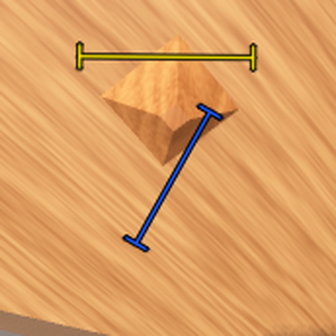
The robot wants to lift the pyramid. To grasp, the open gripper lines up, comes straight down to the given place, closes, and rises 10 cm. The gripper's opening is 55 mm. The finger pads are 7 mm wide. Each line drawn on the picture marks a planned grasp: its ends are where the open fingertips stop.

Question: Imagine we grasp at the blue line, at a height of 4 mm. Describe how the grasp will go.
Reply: A finger hits the pyramid on the way in.
